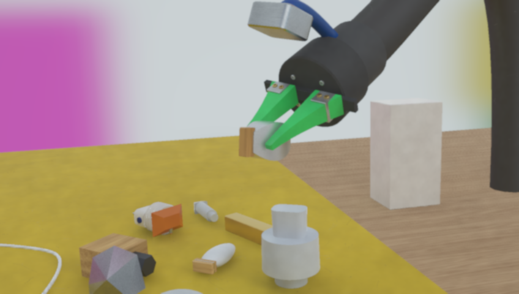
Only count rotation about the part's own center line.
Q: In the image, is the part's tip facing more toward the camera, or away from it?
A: Toward
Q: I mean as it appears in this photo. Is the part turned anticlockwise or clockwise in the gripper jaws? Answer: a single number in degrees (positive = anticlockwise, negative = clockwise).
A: 9
